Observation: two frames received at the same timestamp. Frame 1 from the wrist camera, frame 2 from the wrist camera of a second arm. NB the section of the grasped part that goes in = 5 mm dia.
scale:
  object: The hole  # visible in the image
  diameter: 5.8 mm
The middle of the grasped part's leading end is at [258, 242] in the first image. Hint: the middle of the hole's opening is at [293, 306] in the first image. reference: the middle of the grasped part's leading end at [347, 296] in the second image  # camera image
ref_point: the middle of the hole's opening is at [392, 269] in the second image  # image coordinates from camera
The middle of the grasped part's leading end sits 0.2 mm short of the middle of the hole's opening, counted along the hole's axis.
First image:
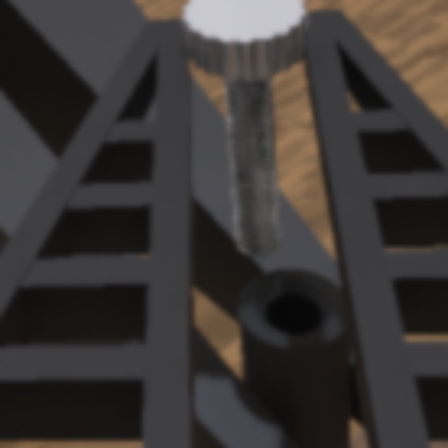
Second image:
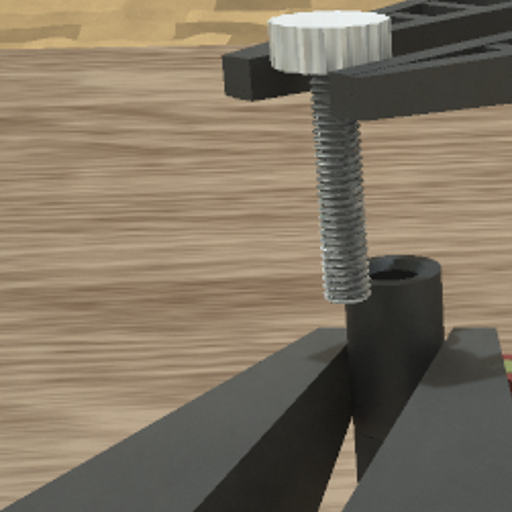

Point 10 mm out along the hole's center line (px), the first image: [291, 231]

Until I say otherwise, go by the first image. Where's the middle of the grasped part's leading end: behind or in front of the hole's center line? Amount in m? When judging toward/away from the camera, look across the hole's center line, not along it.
Behind, 0.0095 m

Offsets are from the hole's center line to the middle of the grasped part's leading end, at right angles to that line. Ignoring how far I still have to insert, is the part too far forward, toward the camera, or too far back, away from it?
It's too far back.
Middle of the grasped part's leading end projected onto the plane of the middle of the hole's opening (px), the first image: [258, 243]
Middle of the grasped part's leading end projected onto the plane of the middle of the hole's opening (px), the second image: [347, 298]
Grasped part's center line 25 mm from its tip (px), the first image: [246, 50]

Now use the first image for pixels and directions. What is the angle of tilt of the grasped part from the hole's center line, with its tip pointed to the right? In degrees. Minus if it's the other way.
1
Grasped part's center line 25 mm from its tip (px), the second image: [332, 65]
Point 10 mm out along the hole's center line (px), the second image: [387, 185]
